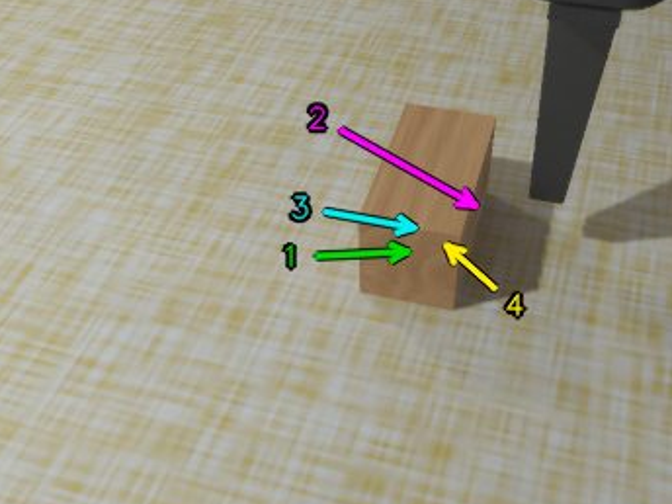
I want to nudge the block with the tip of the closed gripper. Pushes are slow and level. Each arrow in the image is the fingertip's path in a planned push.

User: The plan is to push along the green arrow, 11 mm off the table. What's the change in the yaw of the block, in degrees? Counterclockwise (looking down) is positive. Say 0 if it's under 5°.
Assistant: 18
